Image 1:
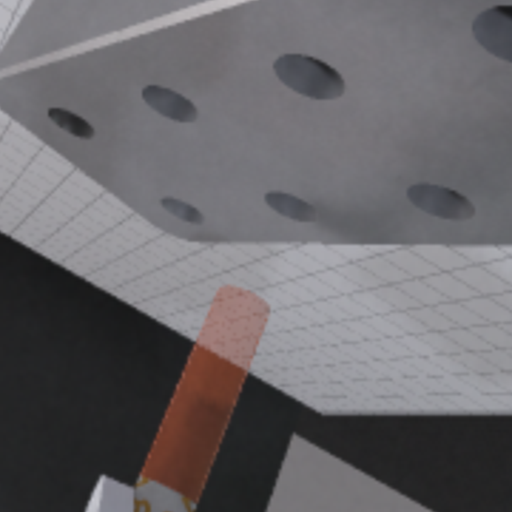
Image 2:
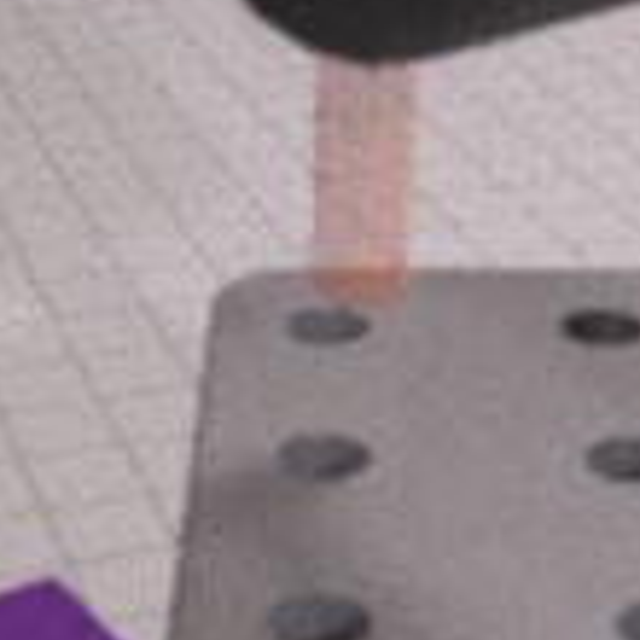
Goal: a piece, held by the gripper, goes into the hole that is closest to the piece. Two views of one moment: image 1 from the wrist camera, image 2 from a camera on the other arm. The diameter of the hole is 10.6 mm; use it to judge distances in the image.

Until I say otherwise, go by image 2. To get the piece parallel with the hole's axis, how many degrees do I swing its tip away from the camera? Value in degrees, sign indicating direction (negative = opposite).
-1.2
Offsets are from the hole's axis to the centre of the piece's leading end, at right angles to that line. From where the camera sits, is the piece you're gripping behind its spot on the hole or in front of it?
In front
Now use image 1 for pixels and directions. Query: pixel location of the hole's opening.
(291, 207)
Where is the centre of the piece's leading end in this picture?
(245, 297)
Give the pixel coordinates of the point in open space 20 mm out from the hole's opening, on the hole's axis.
(251, 306)
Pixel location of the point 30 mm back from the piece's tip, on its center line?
(174, 475)
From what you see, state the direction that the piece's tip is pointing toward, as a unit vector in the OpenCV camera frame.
[0.41, -0.77, 0.50]
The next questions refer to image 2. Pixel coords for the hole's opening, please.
(321, 456)
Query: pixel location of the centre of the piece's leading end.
(358, 288)
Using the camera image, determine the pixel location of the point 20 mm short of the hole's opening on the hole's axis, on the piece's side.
(323, 281)
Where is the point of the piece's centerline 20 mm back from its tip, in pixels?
(365, 95)
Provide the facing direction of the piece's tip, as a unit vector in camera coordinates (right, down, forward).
[0.02, 0.83, 0.56]
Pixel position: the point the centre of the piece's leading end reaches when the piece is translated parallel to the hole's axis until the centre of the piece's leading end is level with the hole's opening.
(354, 464)
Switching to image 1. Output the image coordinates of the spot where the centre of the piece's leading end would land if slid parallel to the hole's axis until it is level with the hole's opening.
(286, 196)
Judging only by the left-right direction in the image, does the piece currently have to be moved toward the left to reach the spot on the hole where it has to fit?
No
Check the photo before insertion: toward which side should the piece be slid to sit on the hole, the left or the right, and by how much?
The right, 1.6 mm
